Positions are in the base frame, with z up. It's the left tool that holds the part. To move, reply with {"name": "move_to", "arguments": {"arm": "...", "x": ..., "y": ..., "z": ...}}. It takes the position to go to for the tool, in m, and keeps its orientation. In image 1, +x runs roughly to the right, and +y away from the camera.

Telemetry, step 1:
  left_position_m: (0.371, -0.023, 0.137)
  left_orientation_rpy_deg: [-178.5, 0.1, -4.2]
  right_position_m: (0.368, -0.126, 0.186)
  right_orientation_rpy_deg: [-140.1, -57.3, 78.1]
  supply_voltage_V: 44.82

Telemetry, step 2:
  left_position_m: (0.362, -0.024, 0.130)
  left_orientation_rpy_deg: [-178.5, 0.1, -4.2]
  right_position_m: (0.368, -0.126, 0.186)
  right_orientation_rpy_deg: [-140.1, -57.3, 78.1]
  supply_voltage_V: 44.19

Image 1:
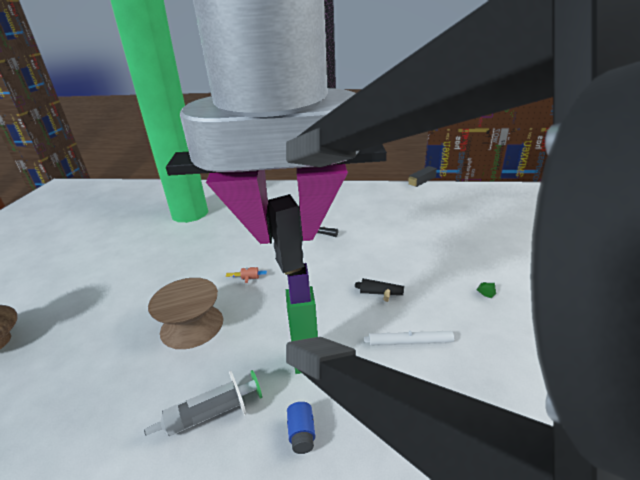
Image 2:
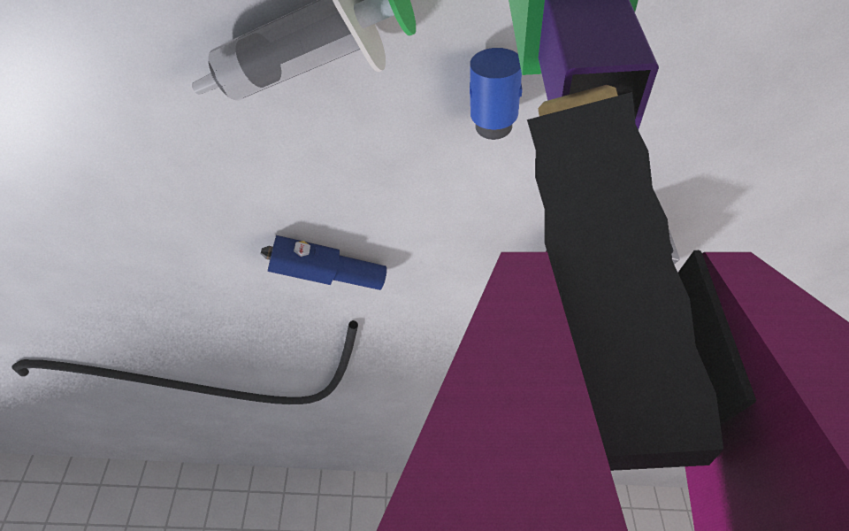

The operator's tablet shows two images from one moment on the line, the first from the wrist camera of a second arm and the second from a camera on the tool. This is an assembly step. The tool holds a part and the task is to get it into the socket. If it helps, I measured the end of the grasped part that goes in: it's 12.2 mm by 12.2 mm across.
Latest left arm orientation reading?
[-178.5, 0.1, -4.2]
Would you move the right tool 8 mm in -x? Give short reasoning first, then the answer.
Now at (0.368, -0.126, 0.186)
Move by (-0.008, 0.000, 0.000)
x: 0.368 - 0.008 = 0.360
y: -0.126 + 0.000 = -0.126
z: 0.186 + 0.000 = 0.186
Answer: {"name": "move_to", "arguments": {"arm": "right", "x": 0.360, "y": -0.126, "z": 0.186}}
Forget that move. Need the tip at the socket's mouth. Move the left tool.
{"name": "move_to", "arguments": {"arm": "left", "x": 0.367, "y": -0.024, "z": 0.128}}
